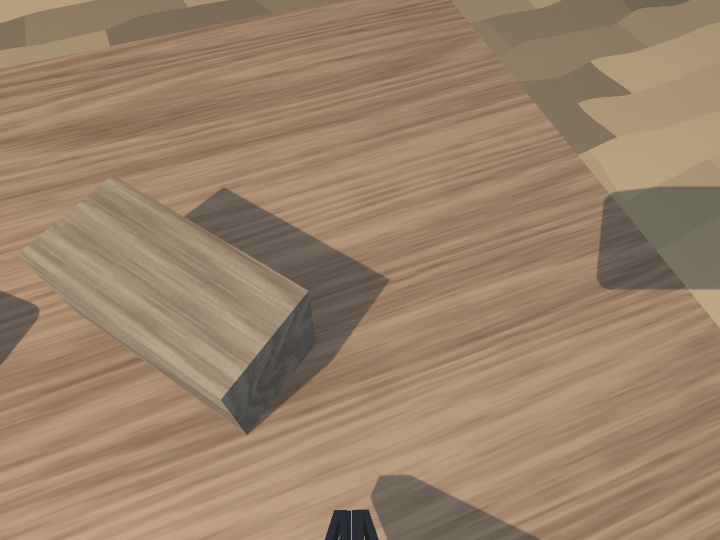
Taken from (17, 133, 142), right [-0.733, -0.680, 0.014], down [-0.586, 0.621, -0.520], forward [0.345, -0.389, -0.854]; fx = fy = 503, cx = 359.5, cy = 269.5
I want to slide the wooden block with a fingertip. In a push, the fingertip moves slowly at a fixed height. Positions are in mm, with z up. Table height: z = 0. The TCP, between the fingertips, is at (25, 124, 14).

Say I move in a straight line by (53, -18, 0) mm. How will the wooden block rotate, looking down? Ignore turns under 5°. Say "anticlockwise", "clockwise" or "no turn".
anticlockwise

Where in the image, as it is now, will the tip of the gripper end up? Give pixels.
(258, 322)

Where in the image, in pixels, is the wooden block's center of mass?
(178, 302)

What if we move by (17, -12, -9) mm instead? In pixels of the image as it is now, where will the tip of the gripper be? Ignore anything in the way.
(335, 436)

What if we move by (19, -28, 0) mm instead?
(373, 377)
